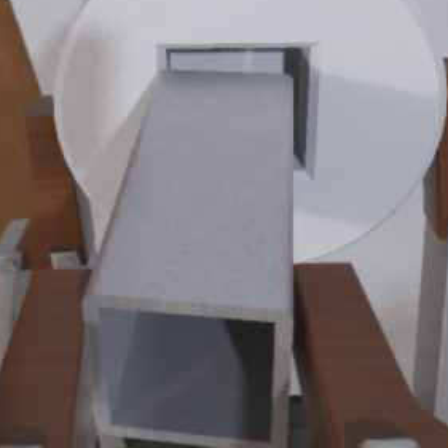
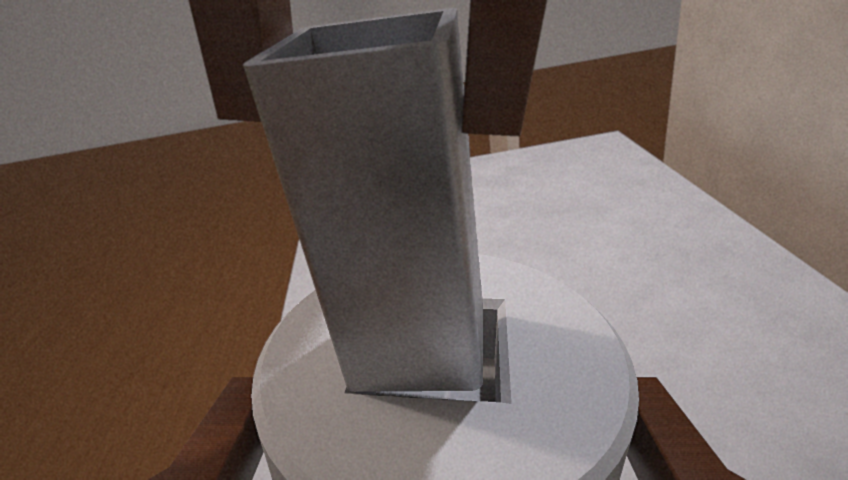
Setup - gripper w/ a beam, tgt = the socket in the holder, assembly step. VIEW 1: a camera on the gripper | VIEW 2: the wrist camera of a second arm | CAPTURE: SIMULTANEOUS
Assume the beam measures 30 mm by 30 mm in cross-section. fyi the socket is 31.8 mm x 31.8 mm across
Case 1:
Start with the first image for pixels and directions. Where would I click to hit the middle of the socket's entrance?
(237, 115)
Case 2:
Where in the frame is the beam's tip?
(224, 130)
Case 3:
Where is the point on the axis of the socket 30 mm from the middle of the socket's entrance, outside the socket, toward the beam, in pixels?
(243, 190)
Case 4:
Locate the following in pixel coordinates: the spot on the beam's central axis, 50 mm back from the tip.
(200, 286)
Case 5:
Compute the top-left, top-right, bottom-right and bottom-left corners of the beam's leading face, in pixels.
(155, 68), (294, 73), (289, 188), (160, 180)
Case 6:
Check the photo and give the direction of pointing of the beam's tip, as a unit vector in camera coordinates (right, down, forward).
[0.16, -0.46, 0.87]
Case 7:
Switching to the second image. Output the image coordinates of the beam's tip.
(419, 340)
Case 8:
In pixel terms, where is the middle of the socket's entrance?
(433, 341)
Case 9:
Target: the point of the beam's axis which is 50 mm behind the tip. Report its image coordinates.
(382, 143)
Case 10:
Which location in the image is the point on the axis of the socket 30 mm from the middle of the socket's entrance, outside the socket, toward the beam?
(431, 234)
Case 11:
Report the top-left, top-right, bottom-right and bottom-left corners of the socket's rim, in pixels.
(381, 298), (497, 303), (501, 396), (355, 387)
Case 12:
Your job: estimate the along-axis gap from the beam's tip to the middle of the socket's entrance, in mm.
2.2 mm
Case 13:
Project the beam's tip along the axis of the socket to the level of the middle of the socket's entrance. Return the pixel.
(419, 347)
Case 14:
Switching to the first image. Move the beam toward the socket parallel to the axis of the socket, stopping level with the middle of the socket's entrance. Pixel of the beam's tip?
(223, 125)
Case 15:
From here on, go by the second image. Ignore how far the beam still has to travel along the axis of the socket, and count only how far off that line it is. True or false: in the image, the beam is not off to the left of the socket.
False
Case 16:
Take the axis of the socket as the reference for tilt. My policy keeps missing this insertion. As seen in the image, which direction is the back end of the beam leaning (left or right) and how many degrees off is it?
Left, 6 degrees
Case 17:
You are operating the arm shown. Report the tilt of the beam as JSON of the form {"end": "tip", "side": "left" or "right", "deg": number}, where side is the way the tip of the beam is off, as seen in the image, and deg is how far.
{"end": "tip", "side": "right", "deg": 6}
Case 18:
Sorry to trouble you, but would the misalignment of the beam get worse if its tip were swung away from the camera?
Yes
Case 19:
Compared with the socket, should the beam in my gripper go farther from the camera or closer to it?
It should go farther from the camera.
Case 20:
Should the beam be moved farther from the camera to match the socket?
Yes
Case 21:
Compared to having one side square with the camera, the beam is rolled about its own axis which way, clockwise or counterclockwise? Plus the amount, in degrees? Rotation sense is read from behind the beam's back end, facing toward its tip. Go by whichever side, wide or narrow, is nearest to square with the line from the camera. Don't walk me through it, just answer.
clockwise, 14°
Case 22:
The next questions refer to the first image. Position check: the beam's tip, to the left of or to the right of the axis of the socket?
left
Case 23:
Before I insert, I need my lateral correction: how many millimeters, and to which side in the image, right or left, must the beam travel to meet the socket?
3.3 mm, right
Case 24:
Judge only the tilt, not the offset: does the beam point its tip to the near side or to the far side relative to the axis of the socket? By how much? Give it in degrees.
near side, 2°
